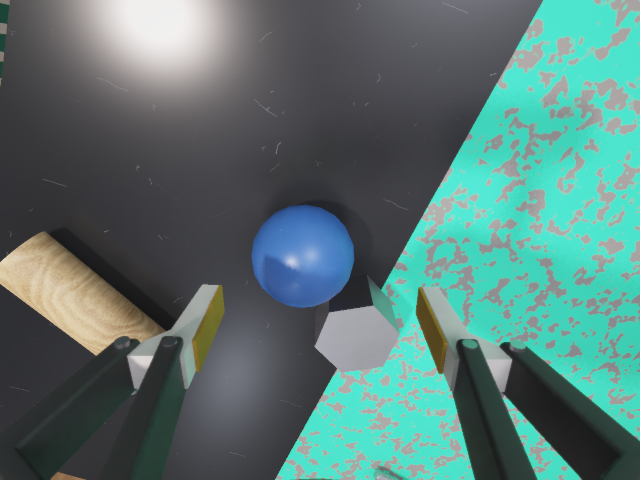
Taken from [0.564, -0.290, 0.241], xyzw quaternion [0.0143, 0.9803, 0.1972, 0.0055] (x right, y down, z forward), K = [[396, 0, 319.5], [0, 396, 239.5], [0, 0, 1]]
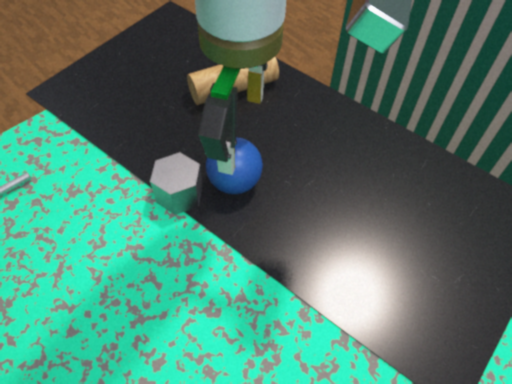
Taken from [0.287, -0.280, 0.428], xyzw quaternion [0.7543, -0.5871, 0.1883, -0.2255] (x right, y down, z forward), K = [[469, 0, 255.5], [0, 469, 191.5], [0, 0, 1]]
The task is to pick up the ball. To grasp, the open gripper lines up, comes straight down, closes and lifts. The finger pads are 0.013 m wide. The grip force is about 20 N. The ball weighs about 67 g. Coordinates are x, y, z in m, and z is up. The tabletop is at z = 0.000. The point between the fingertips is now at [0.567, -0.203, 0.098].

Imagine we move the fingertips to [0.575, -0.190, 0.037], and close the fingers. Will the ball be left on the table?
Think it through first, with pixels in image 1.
Open fingertips: [236, 262] and [378, 264]
Their height above the table: 0.037 m
Way in: clear.
The fingers overlap it by 0.023 m from their tips.
Width at the pads: 0.057 m
Once gripped, the pads press on it about 10° from head-on.
Weight: about 67 g
Center of mass: [303, 255], 0.001 m horizontally from the middle of where it's gripped
The pads can hold that.
Answer: No.

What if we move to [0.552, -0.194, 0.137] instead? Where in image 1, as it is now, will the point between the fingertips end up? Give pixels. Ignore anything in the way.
[365, 383]

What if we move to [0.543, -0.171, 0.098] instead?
[375, 360]

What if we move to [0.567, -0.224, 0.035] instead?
[319, 206]

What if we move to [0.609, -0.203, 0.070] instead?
[233, 271]

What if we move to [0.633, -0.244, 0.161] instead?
[31, 298]

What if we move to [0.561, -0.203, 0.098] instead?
[333, 299]

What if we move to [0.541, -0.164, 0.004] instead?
[360, 275]

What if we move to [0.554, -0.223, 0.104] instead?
[352, 262]
